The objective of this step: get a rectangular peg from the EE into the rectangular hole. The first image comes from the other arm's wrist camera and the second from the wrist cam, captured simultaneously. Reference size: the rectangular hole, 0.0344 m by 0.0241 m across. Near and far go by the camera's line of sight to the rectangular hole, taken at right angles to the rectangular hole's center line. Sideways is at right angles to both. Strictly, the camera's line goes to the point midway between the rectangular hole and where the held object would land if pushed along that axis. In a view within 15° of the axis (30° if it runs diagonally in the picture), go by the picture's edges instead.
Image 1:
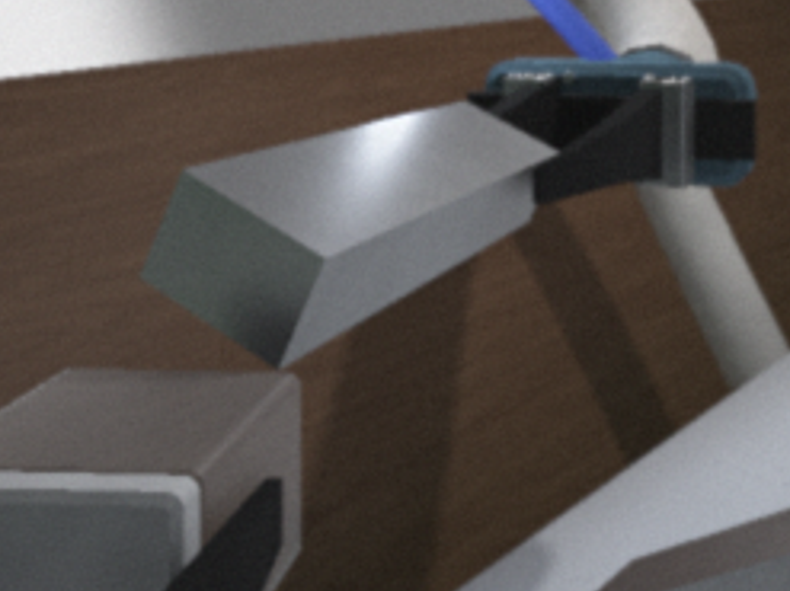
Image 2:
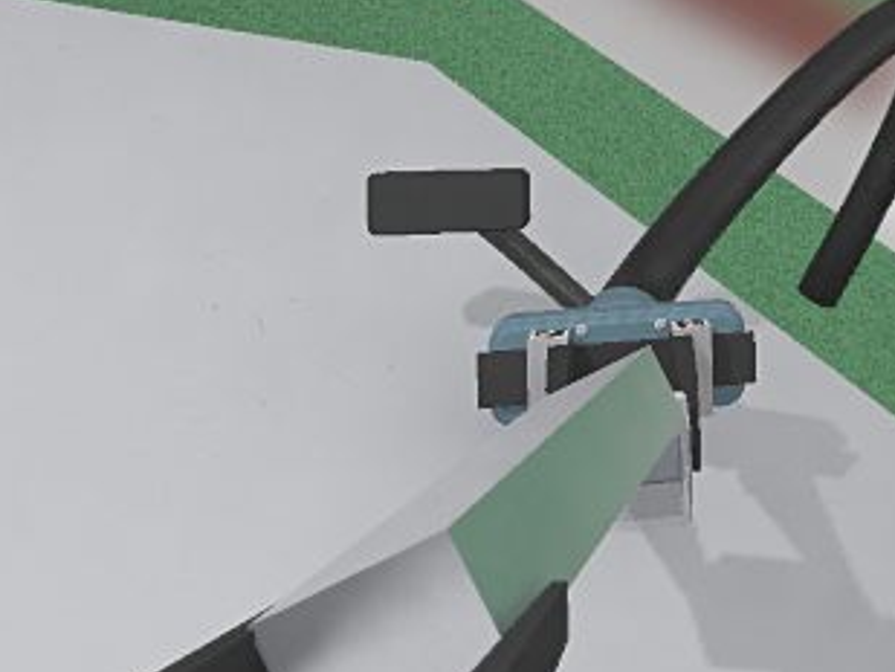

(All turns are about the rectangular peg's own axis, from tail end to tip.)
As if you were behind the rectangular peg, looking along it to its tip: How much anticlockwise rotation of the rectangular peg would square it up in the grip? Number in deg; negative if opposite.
-25

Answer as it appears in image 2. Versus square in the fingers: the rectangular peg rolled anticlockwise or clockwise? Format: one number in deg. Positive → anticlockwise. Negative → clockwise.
25

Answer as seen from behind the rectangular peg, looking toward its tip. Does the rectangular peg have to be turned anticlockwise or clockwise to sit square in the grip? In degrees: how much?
25 degrees clockwise
